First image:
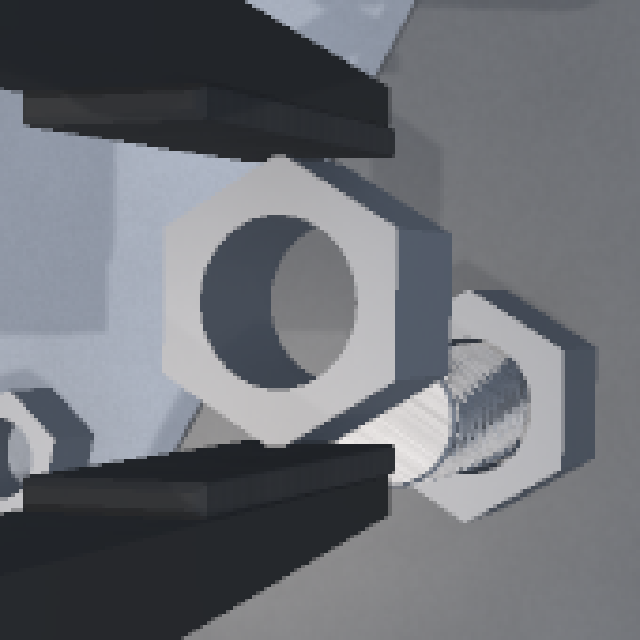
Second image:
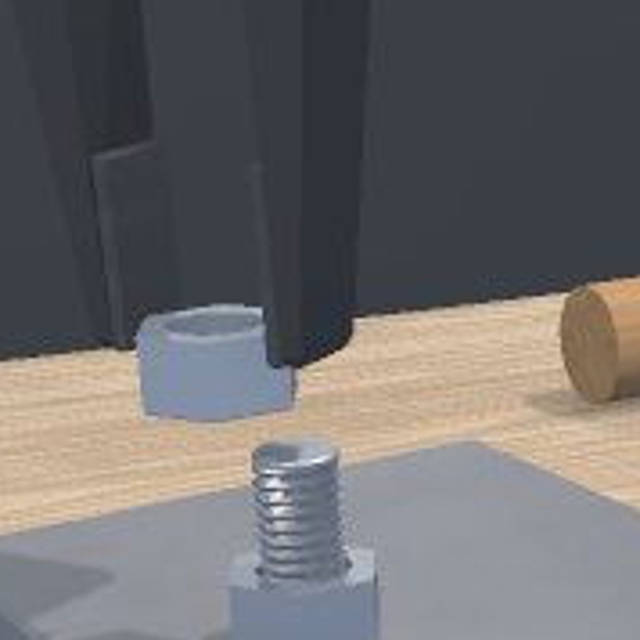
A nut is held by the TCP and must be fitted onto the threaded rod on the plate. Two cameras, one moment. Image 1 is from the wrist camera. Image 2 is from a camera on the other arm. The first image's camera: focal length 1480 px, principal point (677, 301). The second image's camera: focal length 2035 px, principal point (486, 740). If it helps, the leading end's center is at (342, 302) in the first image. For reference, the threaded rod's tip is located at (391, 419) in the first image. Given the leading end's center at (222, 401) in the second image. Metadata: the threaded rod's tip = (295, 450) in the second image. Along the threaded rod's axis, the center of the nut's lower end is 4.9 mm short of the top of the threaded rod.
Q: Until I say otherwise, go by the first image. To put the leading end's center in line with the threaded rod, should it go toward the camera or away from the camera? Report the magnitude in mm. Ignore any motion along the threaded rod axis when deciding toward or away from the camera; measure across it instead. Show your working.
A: The first image: leading end at (342, 302), threaded rod at (391, 419)
The second image: leading end at (222, 401), threaded rod at (295, 450)
Let g be the gap along the axis, d the offset away from the first image's camera, and s the offset downward in the first image
s ≈ -8.3 mm
In the first image it looks 1.9 mm out along the axis: 0.44 g + 0.89 d + 0.08 s = 1.9
In the second image it looks 5.7 mm out along the axis: 0.96 g - 0.24 d - 0.13 s = 5.7
Solving: g = 4.9 mm, d = 0.4 mm
Answer: 0.4 mm toward

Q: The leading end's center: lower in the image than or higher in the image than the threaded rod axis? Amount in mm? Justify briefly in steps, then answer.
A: Leading end at (342, 302), threaded rod at (391, 419)
Gap along the axis ≈ 4.9 mm
Pushed straight on, it lands at (375, 302)
Its miss has a component of 118.0 px up in the image
Scale that way ≈ 14.2 px/mm
Offset = 118.0 / 14.2 = 8.3 mm
Answer: 8.3 mm higher

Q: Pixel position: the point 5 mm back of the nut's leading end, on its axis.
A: (305, 302)

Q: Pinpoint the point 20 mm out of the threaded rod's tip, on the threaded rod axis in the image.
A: (236, 446)

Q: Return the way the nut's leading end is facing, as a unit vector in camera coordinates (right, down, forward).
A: [0.26, 0.00, 0.97]

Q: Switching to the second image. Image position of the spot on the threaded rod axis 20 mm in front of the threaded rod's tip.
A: (281, 264)

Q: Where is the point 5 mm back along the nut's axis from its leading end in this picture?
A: (218, 355)

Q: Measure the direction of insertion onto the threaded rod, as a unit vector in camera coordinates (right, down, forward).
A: [0.03, 0.91, 0.41]

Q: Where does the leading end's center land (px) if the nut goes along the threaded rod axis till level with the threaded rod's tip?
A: (226, 445)

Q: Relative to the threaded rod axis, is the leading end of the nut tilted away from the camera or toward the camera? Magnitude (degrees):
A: 0 degrees
